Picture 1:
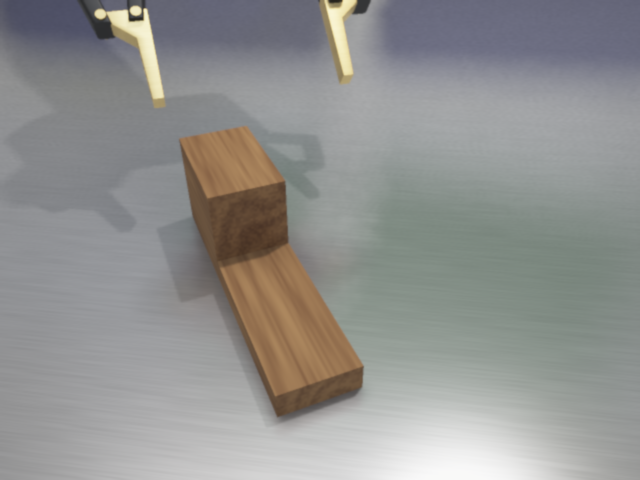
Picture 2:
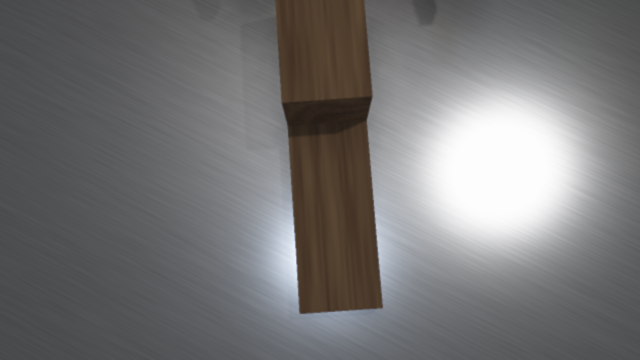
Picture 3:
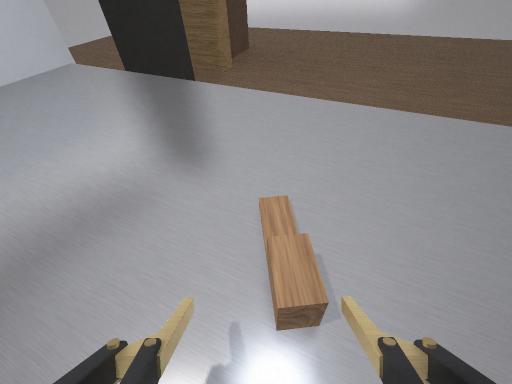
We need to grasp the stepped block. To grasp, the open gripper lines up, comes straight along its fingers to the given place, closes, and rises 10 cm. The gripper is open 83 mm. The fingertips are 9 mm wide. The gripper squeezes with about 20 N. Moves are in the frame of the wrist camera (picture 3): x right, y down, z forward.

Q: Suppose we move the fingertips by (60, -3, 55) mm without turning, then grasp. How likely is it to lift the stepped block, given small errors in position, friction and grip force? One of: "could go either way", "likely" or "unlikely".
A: unlikely
